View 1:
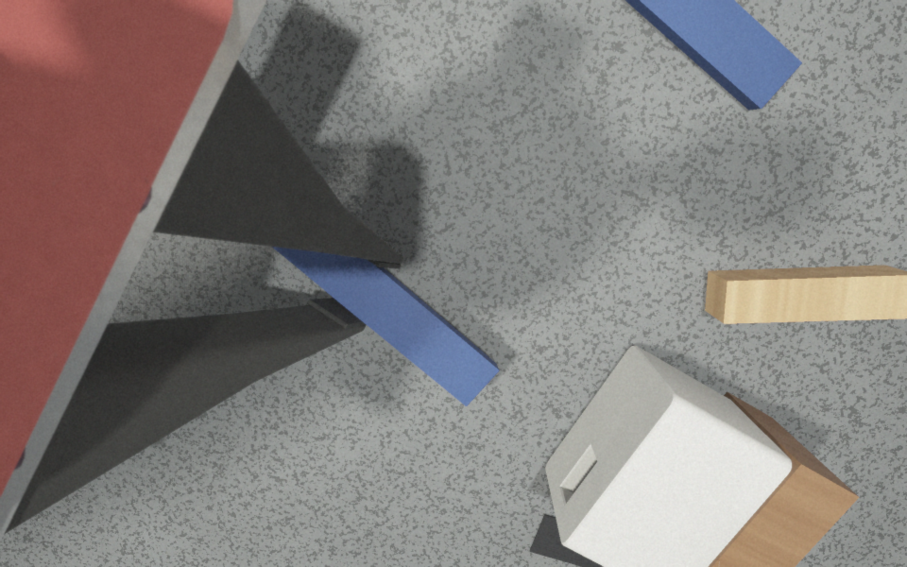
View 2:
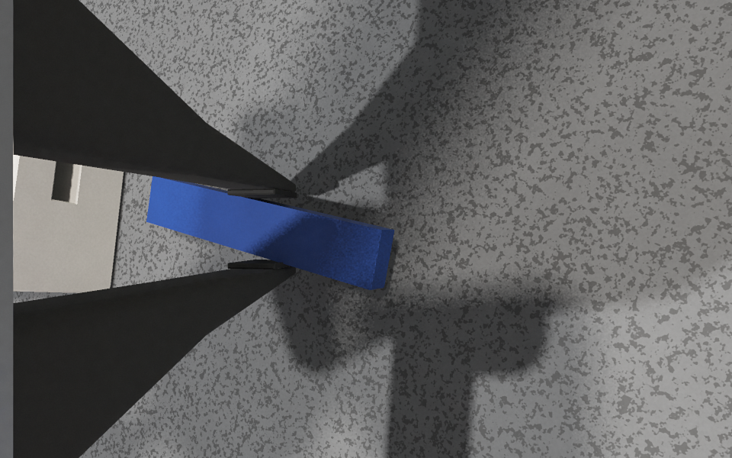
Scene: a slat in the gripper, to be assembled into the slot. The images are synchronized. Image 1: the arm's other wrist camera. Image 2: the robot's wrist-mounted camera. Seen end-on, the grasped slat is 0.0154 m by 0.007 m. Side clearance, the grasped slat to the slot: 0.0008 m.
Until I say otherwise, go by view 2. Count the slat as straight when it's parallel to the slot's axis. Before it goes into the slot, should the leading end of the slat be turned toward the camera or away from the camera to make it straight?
toward

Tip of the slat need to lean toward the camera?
Yes

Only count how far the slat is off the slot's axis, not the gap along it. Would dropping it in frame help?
No

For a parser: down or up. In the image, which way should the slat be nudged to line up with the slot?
up

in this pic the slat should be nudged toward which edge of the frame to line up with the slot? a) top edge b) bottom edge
a

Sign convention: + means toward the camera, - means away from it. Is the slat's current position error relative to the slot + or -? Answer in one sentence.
The error is -.

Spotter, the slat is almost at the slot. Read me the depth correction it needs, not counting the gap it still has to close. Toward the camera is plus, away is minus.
+6.5 mm

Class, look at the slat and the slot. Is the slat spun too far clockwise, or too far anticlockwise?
anticlockwise

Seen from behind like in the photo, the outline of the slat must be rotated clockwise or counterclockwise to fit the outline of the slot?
clockwise

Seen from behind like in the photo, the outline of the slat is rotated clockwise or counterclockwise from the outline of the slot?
counterclockwise

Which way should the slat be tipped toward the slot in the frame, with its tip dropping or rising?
dropping
